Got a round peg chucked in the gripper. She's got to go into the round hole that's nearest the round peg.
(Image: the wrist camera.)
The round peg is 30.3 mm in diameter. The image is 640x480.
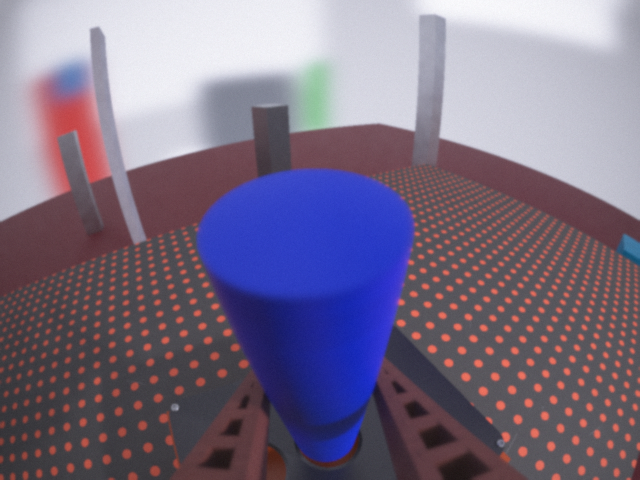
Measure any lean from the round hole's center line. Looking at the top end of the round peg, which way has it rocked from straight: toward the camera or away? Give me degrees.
Toward the camera, 6.3°
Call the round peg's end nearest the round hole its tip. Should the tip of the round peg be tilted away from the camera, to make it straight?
No
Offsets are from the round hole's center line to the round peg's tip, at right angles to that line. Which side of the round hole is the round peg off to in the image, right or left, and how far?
Left, 1.5 mm
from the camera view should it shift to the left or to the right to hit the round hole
to the right
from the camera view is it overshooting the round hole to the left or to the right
to the left
